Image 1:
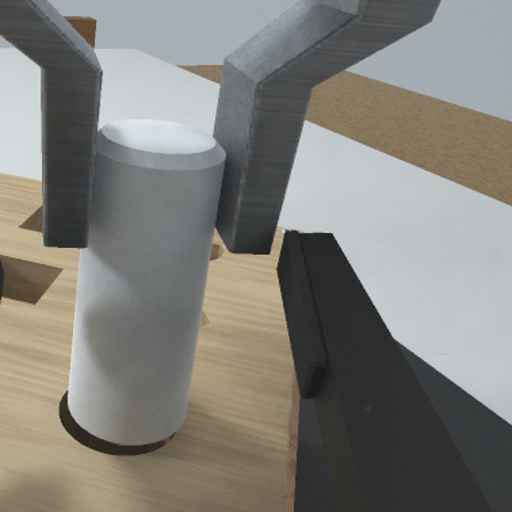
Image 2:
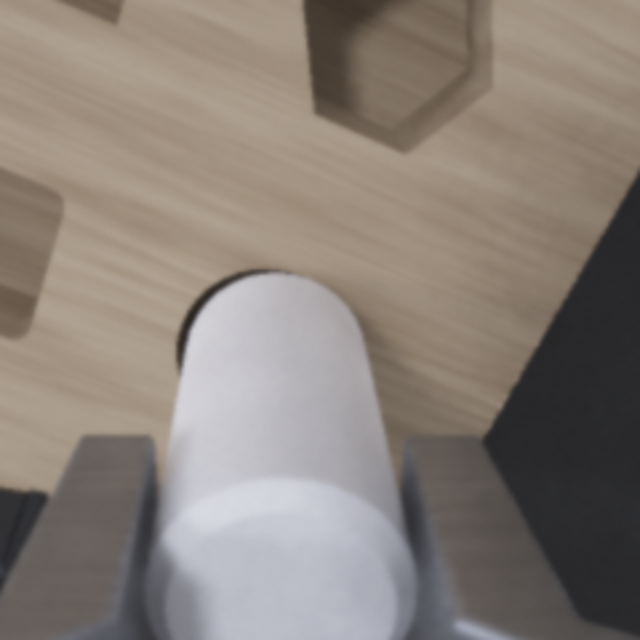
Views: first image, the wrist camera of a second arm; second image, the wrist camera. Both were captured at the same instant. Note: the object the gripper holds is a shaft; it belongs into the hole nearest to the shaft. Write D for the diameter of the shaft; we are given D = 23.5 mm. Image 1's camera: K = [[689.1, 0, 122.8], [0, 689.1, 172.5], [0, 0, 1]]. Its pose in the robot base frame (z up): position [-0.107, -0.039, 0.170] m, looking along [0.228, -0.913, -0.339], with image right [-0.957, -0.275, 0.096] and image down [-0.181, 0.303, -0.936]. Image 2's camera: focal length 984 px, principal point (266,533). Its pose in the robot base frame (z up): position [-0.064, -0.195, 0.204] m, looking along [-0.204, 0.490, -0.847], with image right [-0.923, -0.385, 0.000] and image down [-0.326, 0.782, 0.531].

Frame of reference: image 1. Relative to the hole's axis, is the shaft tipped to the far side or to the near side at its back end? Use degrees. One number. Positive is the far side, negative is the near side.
0
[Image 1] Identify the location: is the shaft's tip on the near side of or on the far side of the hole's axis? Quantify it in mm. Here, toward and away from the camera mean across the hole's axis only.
1 mm to the far side
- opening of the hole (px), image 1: (119,411)
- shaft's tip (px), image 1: (126,410)
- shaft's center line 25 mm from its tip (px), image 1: (139,300)
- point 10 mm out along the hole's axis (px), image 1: (124,369)
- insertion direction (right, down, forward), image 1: [-0.10, 0.94, 0.34]
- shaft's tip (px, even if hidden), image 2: (275,355)
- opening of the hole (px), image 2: (265,357)
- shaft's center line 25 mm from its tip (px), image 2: (277,439)
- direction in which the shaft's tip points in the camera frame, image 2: [0.00, -0.53, 0.85]
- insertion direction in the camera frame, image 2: [0.00, -0.53, 0.85]
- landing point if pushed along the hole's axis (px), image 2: (275,355)
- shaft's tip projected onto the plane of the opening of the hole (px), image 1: (126,411)
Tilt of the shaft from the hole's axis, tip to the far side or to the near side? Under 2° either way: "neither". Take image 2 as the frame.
neither
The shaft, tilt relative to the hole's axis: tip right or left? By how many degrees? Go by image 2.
0°
